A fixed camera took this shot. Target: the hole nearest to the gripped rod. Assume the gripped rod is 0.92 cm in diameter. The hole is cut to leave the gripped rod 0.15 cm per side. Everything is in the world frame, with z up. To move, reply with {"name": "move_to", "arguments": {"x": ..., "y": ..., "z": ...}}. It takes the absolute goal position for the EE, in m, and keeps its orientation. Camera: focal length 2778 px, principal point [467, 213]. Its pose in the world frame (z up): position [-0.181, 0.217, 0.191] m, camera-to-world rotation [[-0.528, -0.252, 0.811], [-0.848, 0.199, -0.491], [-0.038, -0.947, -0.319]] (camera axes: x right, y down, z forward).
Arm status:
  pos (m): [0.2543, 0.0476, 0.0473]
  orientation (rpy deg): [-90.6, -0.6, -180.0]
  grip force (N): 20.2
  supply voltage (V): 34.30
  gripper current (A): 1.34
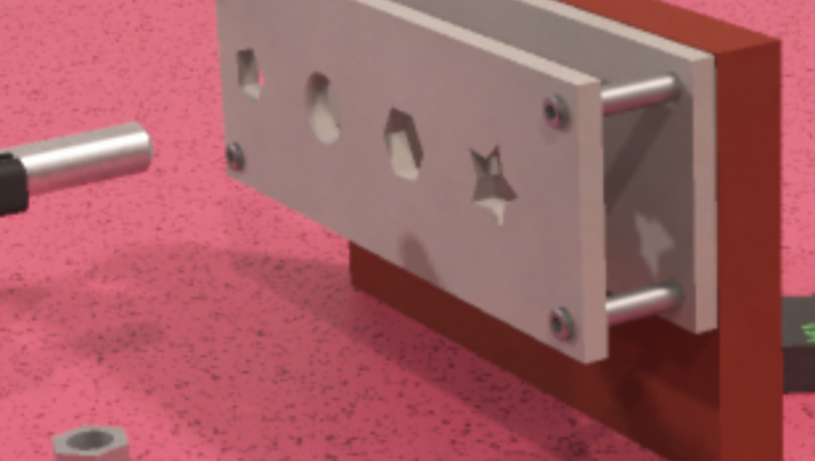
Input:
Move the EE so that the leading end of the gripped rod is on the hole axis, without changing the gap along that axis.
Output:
{"name": "move_to", "arguments": {"x": 0.2582, "y": 0.0476, "z": 0.0462}}
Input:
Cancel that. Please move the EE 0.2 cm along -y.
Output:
{"name": "move_to", "arguments": {"x": 0.2543, "y": 0.0456, "z": 0.0473}}
